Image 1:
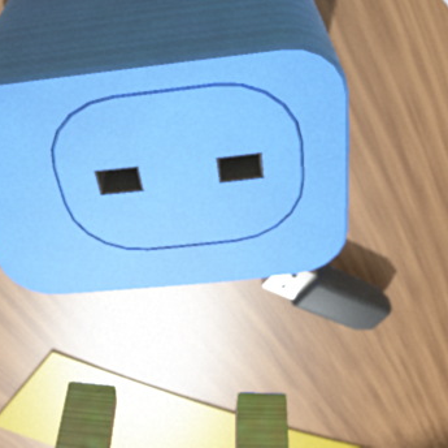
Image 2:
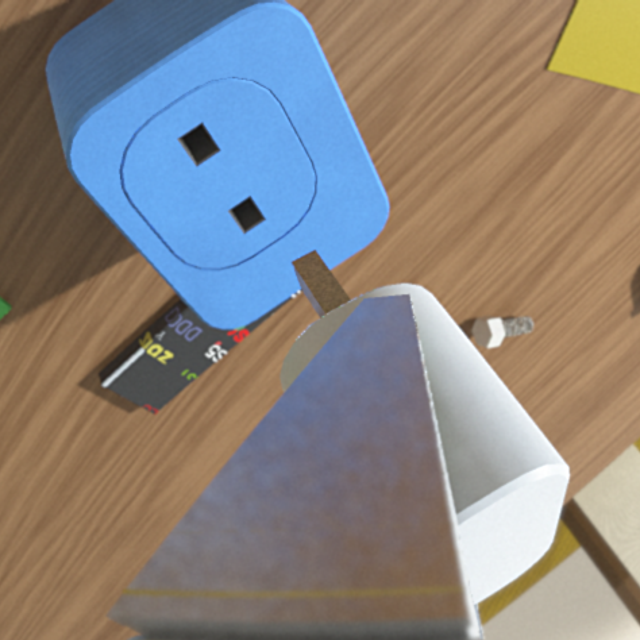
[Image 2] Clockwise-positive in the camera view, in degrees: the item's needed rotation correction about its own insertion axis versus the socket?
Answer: -9°
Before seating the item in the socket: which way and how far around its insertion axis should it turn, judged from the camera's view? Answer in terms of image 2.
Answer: counterclockwise 9°
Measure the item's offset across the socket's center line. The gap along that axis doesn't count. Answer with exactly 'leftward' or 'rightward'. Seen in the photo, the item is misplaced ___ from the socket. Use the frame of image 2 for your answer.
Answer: rightward
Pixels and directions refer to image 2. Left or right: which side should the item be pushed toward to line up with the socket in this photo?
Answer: left
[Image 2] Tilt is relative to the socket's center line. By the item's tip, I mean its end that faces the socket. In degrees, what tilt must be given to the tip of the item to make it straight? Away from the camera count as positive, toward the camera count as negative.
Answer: +3°
